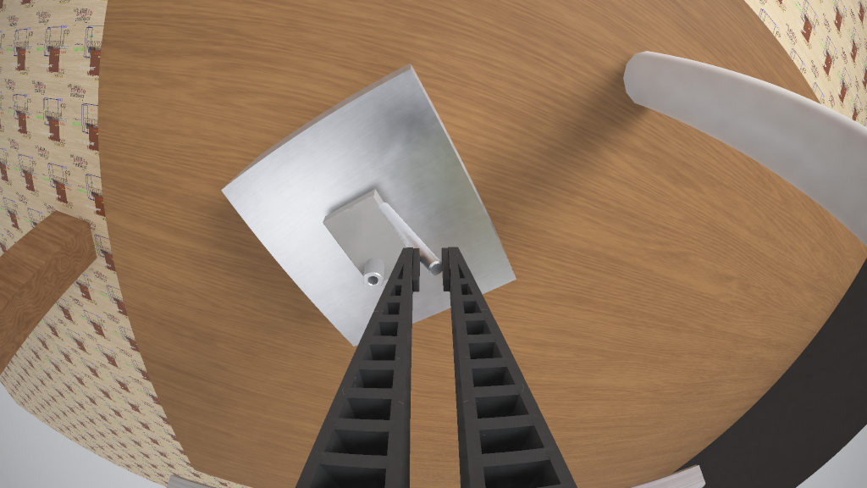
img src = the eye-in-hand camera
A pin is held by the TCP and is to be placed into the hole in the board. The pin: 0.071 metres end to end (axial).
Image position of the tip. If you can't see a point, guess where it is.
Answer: [383, 207]
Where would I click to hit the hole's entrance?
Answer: [373, 280]
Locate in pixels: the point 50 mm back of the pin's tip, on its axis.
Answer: [416, 245]
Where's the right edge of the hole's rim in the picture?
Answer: [378, 281]
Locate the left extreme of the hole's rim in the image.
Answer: [367, 280]
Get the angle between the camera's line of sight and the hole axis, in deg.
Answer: 37.7 degrees
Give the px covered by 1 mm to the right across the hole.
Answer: 1.6
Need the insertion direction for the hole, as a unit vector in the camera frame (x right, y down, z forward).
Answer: [-0.06, -0.52, 0.85]
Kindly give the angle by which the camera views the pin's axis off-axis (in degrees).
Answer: 24.0 degrees
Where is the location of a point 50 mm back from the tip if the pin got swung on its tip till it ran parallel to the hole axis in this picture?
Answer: [377, 260]
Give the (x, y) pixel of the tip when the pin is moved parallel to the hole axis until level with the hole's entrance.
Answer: [384, 204]
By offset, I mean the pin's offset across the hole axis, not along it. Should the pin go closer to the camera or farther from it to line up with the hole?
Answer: Farther
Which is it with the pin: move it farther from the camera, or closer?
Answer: Move it farther from the camera, 51.9 mm.
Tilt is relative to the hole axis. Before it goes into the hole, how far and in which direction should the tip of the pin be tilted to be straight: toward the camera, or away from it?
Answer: 9.4° toward the camera
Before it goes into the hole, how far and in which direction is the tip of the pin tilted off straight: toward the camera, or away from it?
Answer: 9.4° away from the camera
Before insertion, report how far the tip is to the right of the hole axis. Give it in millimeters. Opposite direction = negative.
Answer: 0.9
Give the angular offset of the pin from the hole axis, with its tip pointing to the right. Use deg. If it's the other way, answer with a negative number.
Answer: -17.5
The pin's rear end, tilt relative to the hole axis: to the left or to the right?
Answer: Right
